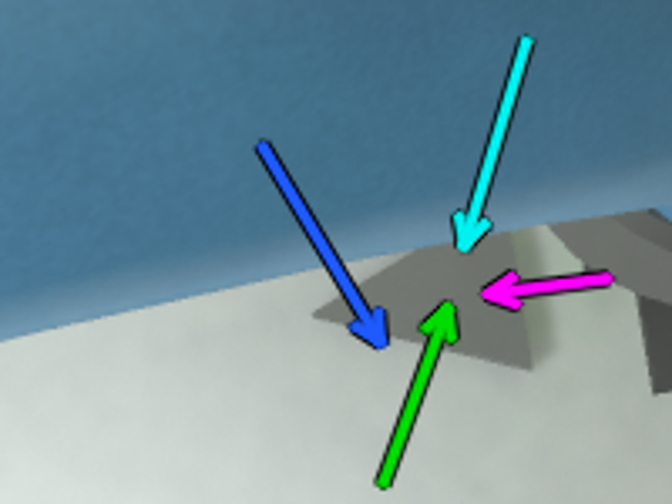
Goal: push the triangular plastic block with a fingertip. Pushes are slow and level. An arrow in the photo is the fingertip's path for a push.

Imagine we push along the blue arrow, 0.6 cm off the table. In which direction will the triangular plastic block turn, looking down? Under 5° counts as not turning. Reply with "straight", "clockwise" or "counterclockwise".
counterclockwise
